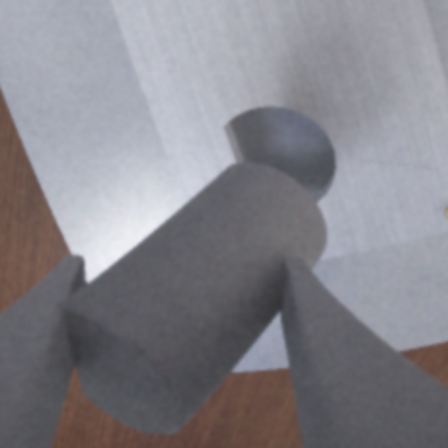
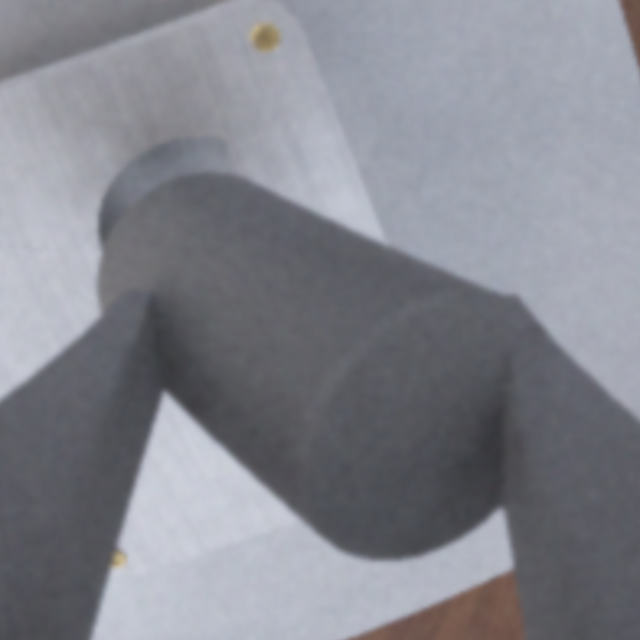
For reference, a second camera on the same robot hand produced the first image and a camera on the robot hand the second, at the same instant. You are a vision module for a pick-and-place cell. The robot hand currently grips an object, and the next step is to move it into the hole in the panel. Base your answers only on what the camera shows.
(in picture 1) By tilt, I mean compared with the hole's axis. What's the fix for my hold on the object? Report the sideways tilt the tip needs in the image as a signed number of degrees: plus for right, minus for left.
-16°
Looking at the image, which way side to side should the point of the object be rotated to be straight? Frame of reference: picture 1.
Left
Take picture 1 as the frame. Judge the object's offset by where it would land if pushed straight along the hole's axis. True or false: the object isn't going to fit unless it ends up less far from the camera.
True
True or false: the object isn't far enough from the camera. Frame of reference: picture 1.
False
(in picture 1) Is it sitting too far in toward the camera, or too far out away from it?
Too far out away from it
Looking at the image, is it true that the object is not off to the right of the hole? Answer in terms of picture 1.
No
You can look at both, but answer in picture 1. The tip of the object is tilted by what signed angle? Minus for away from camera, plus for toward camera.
+10°
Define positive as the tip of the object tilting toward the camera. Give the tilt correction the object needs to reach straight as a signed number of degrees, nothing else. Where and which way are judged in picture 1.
-10
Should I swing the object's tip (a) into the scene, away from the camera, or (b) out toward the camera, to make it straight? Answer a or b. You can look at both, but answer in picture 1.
a
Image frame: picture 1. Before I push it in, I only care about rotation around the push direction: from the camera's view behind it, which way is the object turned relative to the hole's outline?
Clockwise
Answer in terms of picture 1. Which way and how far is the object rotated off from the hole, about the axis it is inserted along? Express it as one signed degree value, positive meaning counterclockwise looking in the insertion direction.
-19°
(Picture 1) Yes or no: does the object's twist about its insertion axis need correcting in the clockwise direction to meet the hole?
No
